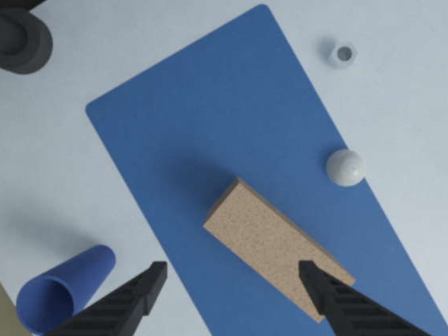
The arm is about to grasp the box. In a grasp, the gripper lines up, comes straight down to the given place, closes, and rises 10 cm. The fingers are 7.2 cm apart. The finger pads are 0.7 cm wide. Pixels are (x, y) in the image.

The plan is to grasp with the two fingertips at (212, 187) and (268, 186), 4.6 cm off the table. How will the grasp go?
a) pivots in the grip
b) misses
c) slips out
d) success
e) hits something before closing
c
